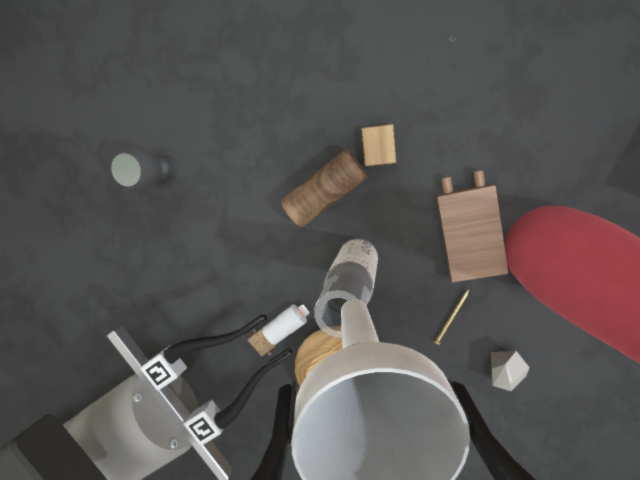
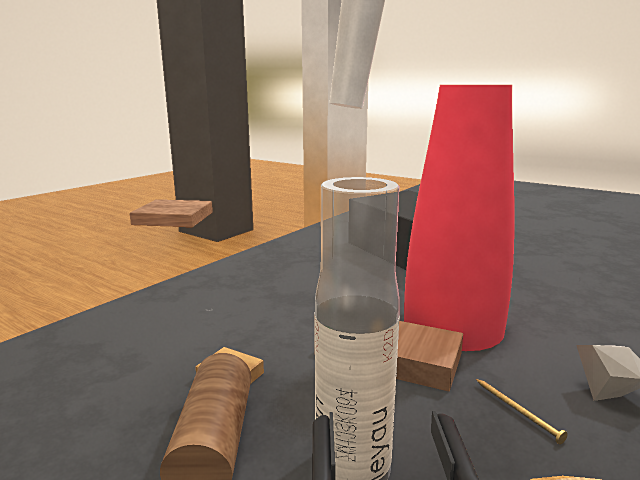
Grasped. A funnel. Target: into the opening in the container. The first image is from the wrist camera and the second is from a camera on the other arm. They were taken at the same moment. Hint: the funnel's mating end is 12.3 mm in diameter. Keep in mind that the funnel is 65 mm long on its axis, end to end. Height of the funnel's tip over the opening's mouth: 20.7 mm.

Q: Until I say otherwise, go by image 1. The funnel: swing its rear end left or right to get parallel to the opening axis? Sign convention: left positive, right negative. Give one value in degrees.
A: 11
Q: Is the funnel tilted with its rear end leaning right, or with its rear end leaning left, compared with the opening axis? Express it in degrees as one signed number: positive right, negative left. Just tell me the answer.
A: 11
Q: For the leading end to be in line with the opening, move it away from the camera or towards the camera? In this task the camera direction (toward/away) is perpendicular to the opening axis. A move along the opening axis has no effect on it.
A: away
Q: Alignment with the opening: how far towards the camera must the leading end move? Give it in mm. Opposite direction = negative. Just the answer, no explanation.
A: -12.4
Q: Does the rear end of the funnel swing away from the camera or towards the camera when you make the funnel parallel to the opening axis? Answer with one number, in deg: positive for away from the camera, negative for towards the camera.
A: -1
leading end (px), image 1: [354, 311]
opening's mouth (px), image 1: [338, 314]
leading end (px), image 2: [345, 105]
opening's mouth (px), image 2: [359, 184]
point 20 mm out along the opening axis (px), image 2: [361, 110]
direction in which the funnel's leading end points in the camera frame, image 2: [-0.16, 0.97, 0.20]
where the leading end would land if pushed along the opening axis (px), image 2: [344, 175]
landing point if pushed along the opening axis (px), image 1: [359, 292]
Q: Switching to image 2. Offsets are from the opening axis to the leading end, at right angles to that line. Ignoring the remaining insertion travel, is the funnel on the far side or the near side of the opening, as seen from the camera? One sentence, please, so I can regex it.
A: It is on the far side.
